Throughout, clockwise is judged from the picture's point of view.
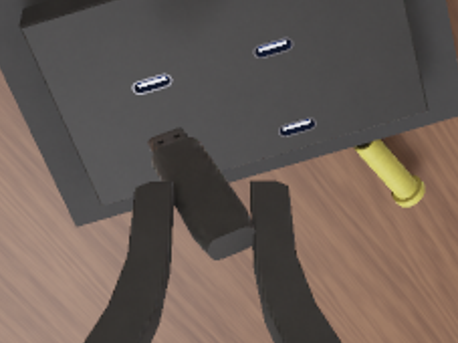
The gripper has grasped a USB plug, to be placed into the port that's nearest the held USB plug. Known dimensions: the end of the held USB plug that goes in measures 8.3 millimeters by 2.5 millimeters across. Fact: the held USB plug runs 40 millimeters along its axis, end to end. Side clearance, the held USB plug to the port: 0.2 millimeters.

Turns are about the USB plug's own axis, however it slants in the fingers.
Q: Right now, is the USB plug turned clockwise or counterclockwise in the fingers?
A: Counterclockwise
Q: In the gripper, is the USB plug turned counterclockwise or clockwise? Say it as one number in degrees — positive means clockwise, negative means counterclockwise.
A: -11
